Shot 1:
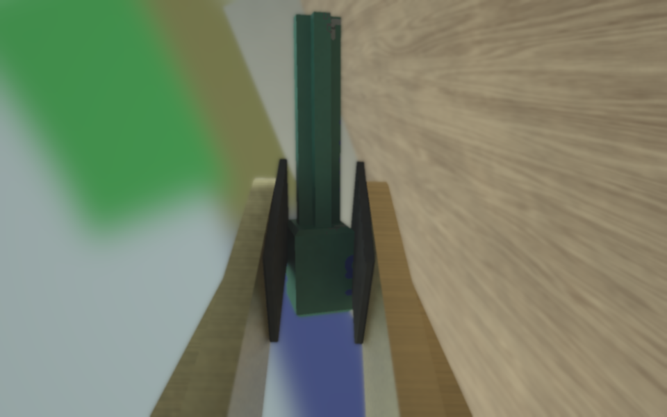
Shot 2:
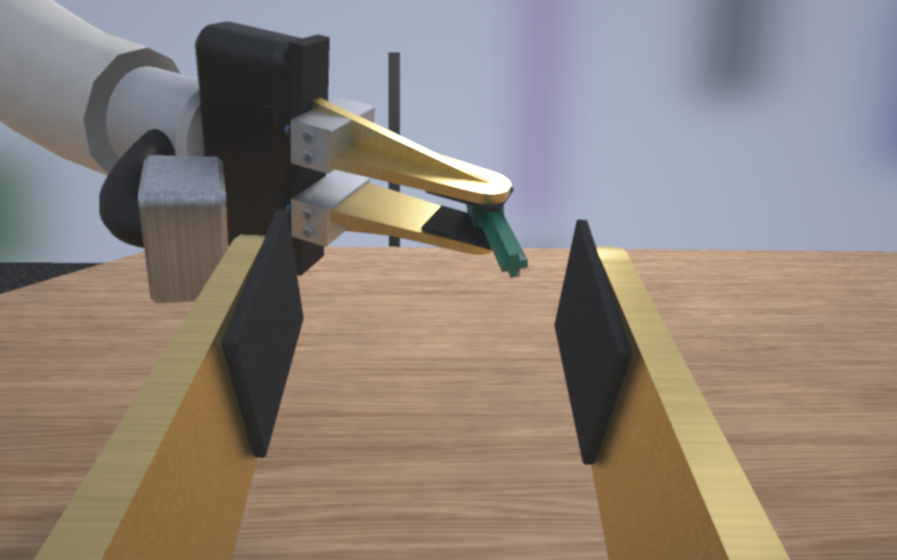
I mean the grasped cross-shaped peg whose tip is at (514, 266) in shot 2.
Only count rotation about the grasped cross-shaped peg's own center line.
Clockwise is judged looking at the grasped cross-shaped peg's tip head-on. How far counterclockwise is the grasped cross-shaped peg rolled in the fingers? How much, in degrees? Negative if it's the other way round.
+14
